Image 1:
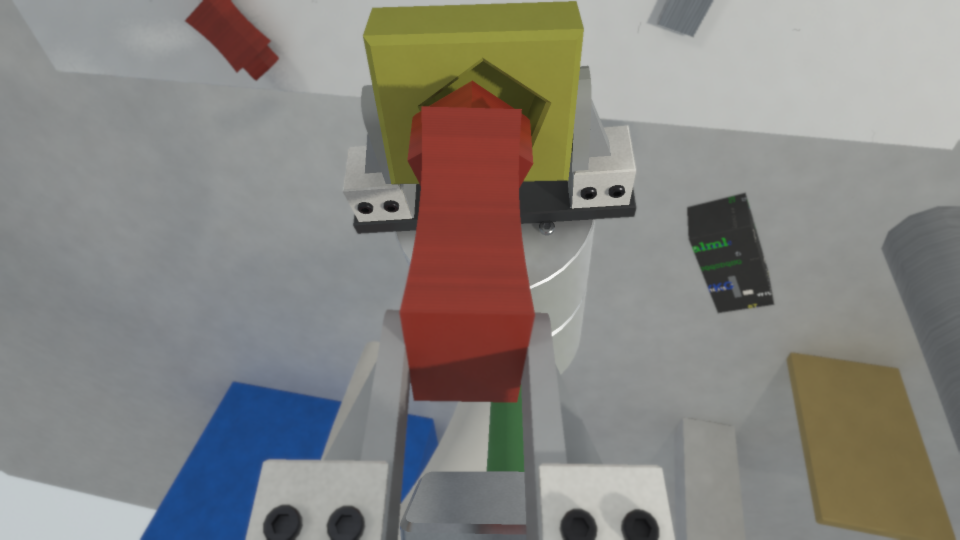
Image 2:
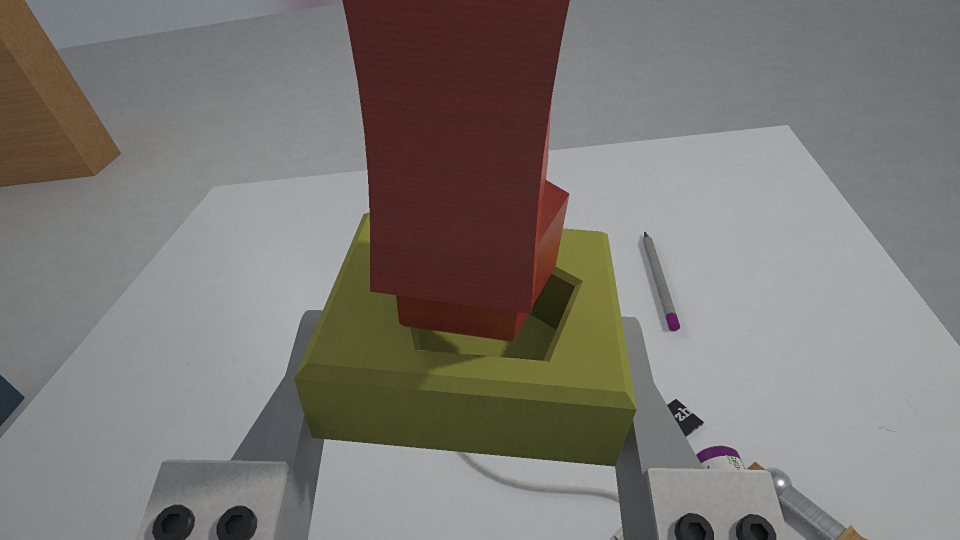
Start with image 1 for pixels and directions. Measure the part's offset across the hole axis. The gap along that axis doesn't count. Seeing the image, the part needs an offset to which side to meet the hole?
The right
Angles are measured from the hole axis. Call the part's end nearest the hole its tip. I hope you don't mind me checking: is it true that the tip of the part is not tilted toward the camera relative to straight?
No
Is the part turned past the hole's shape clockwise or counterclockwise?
clockwise
